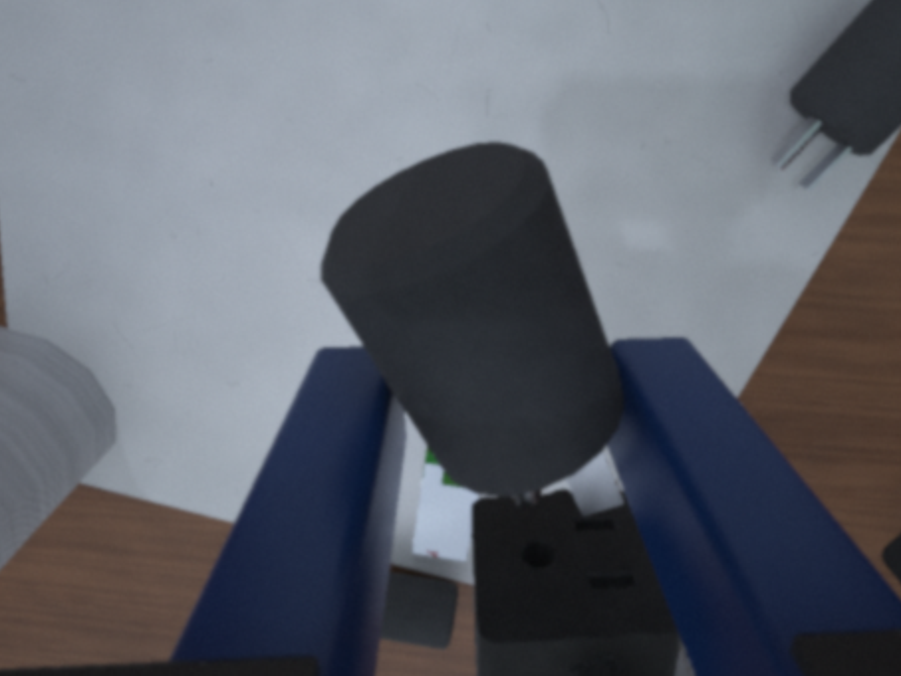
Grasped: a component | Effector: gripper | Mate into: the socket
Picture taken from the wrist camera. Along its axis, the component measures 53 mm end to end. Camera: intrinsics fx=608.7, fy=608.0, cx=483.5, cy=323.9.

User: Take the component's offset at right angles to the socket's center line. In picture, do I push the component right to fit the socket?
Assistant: Yes
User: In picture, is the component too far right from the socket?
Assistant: No
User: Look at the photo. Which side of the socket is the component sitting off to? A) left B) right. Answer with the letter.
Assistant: A
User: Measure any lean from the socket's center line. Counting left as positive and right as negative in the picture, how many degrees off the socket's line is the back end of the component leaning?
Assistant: 19.0°
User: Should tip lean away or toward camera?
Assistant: toward
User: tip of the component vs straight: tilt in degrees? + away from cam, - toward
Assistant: +13.6°
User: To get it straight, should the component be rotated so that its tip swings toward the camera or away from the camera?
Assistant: Toward the camera
